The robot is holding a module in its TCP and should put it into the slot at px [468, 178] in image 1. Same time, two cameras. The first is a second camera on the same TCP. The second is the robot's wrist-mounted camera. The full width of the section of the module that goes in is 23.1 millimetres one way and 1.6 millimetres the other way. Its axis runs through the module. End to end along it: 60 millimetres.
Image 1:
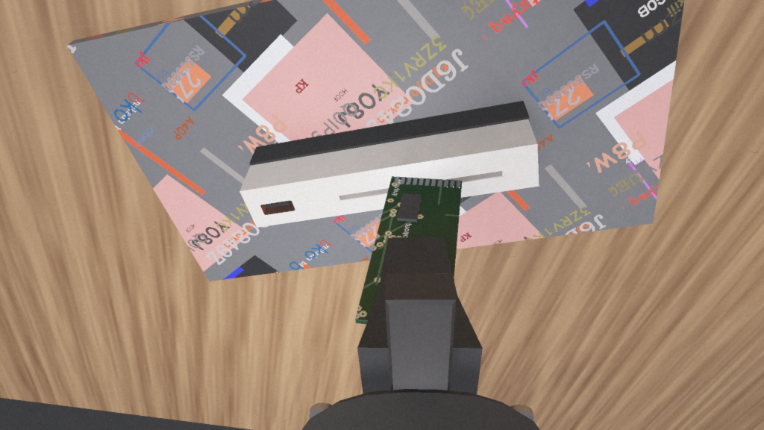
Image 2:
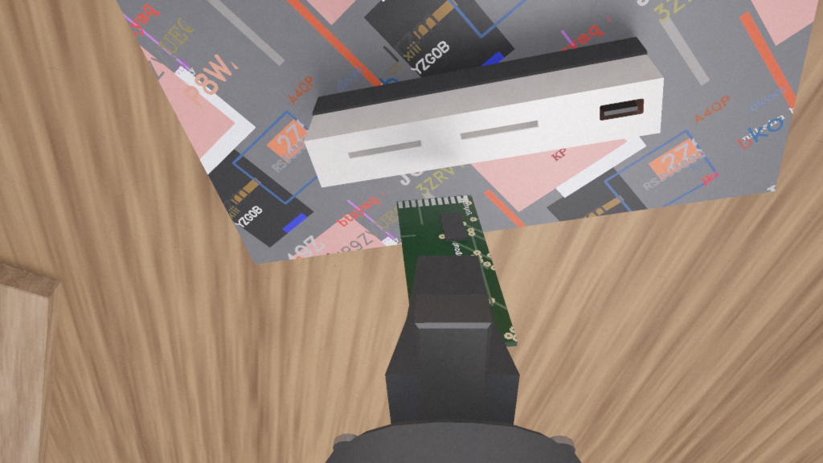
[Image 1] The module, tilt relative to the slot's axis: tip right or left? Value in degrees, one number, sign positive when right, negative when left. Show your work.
Tip at (426, 179)
20 mm back along its center line: (419, 219)
If it were straight, that would be at (428, 218)
The difference has a component of 8.8 px left
At about 3.35 px/mm, that's 8.8 / 3.35 = 2.6 mm
Its rear end leans asin(2.6 / 20) = 7° that way, so its tip points right
Final answer: 7

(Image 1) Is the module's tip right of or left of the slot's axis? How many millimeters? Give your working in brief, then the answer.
Tip at (426, 179), slot at (468, 178)
Gap along the axis ≈ 13.9 mm
Pushed straight in, it lands at (425, 156)
Its miss has a component of 40.9 px left
Scale that way ≈ 2.86 px/mm
Offset = 40.9 / 2.86 = 14.3 mm
Final answer: left, 14.3 mm

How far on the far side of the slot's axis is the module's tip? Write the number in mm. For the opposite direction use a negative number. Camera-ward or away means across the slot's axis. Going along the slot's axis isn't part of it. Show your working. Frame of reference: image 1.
Image 1: tip at (426, 179), slot at (468, 178)
Image 2: tip at (434, 199), slot at (384, 149)
Let g be the gap along the axis, d the offset away from image 1's camera, and s the offset to the right in image 1
s ≈ -14.3 mm
In image 1 it looks -1.9 mm out along the axis: 0.59 g + 0.81 d + 0.05 s = -1.9
In image 2 it looks 12.7 mm out along the axis: 0.52 g - 0.81 d + 0.27 s = 12.7
Solving: g = 13.9 mm, d = -11.6 mm
Final answer: -11.6

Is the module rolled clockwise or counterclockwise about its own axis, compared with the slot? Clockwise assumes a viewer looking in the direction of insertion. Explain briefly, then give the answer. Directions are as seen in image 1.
Across its tip, its midline runs from (391, 177) to (462, 182)
Matched to the slot, that would run from (392, 182) to (461, 177)
So it's rolled about 10° clockwise
Final answer: clockwise
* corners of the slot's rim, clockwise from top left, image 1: (435, 181), (502, 171), (502, 176), (436, 186)
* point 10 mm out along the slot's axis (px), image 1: (471, 195)
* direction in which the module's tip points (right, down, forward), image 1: [0.17, -0.65, 0.74]
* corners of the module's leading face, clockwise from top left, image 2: (396, 200), (471, 194), (471, 198), (396, 205)
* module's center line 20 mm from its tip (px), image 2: (442, 240)
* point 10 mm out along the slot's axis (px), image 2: (382, 167)
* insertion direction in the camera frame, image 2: [0.04, -0.63, 0.77]
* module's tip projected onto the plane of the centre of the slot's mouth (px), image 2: (434, 174)

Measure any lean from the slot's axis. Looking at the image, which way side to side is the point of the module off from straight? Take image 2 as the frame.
Left

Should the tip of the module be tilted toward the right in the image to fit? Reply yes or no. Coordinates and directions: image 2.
yes
